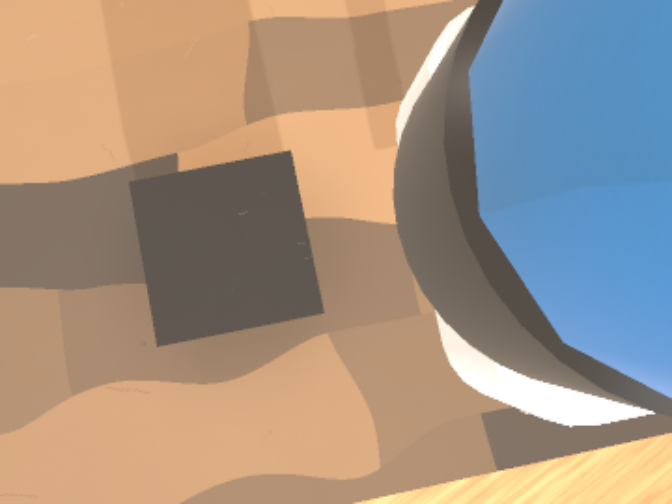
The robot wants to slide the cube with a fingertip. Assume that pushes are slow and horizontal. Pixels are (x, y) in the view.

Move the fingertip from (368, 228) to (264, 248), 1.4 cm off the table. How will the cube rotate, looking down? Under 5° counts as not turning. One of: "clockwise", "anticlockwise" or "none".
none
